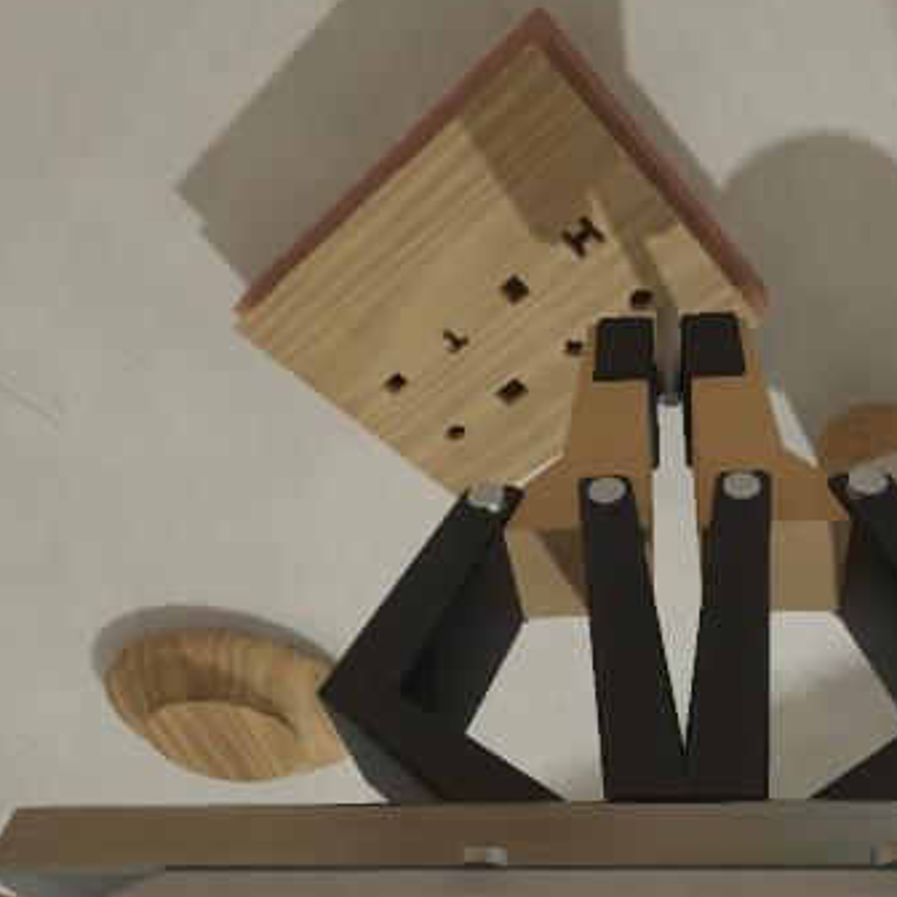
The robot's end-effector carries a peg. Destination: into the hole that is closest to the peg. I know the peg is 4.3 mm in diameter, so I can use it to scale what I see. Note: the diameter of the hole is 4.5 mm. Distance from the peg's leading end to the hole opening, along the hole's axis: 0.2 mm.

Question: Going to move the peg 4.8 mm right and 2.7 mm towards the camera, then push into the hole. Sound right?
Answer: No. That move goes the wrong way. Shift the peg 4.8 mm left and 2.7 mm towards the camera. Then push it straight in.
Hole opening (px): (641, 300)
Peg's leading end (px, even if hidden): (667, 312)
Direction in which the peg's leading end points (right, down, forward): [0.03, -0.64, 0.76]
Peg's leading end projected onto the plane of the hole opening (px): (667, 311)
